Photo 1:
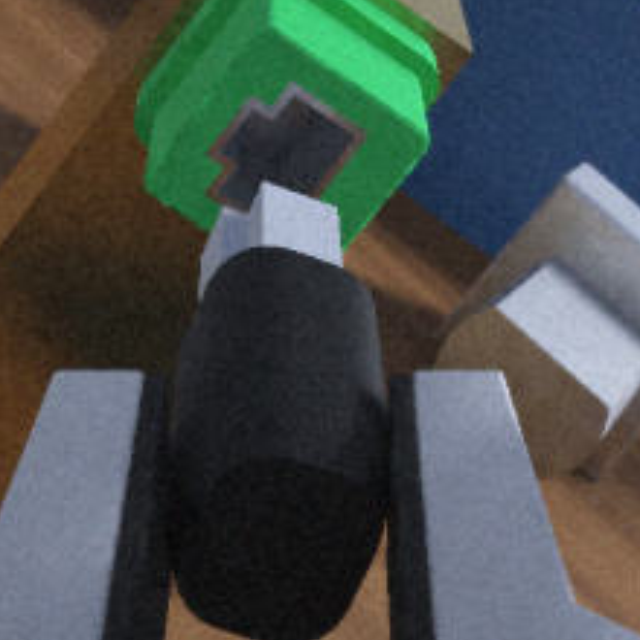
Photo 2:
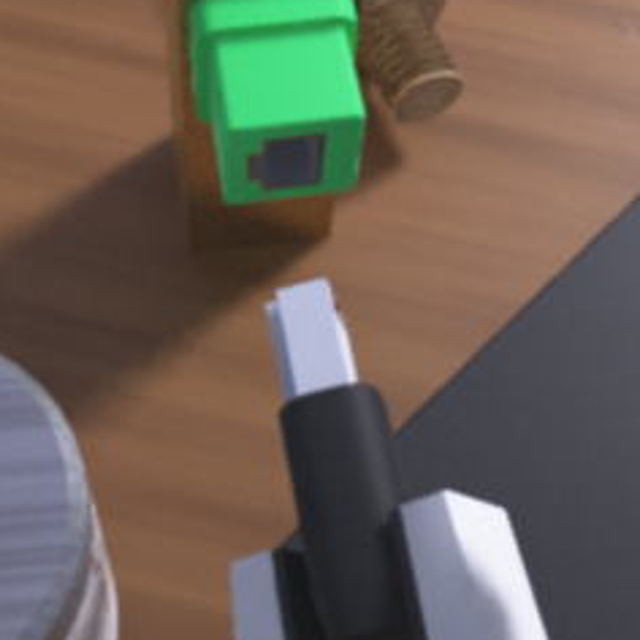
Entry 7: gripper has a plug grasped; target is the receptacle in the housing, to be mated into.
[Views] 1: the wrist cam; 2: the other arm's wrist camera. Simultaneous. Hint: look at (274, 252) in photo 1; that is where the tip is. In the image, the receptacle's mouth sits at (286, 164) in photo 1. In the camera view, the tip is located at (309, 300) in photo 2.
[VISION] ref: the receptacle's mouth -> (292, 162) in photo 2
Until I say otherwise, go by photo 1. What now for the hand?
Turn the plug 14 degrees clockwise, as seen from its tail end. Move the plug 1.0 mm to the right and 1.0 mm further from the camera. Then guide it straight in.
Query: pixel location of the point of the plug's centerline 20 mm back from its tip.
(276, 372)
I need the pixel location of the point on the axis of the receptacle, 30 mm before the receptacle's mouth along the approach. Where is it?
(286, 307)
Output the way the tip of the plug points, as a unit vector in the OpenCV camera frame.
[-0.03, -0.38, 0.92]
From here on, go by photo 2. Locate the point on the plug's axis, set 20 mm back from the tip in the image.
(340, 445)
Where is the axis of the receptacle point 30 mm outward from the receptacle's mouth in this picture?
(331, 357)
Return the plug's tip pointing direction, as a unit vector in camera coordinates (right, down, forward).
[-0.17, -0.81, 0.56]
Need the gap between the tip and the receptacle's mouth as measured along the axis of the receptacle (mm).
21.7
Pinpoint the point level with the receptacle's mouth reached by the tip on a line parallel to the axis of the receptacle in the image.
(283, 163)
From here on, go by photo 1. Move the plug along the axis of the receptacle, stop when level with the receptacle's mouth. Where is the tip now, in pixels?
(275, 154)
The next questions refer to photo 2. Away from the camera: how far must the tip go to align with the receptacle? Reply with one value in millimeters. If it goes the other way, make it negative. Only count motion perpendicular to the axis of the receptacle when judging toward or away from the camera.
0.4
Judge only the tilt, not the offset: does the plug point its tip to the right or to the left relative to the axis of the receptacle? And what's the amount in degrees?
1 degree left
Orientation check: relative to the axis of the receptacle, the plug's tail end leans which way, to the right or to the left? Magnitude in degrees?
1 degree right
